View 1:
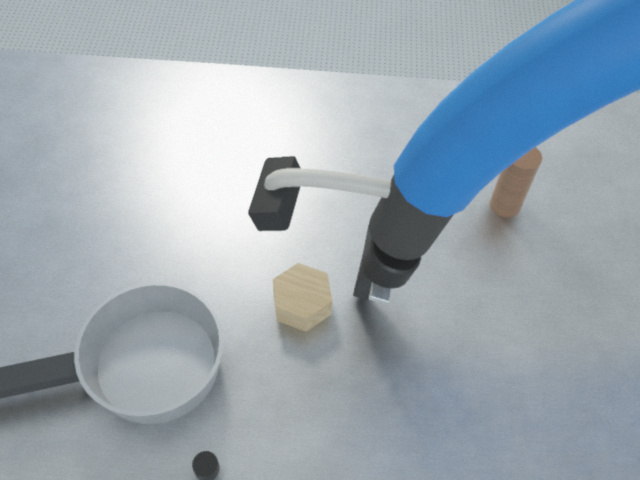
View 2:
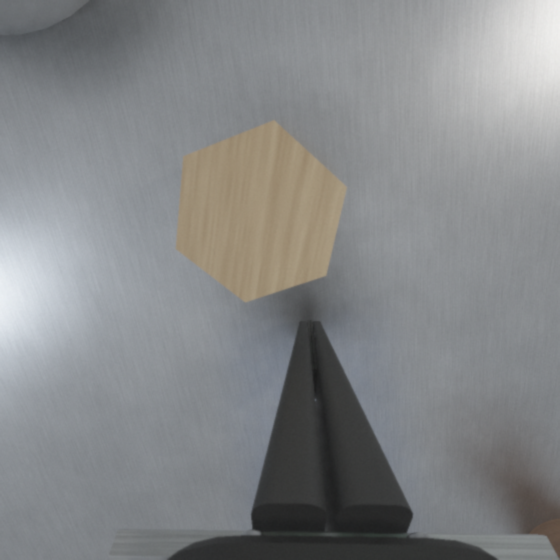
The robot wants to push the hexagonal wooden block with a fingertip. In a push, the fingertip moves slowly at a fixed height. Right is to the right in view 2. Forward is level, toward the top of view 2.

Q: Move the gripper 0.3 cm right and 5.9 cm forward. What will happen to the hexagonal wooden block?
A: It slides, and turns counterclockwise by about 40° (seen from above).
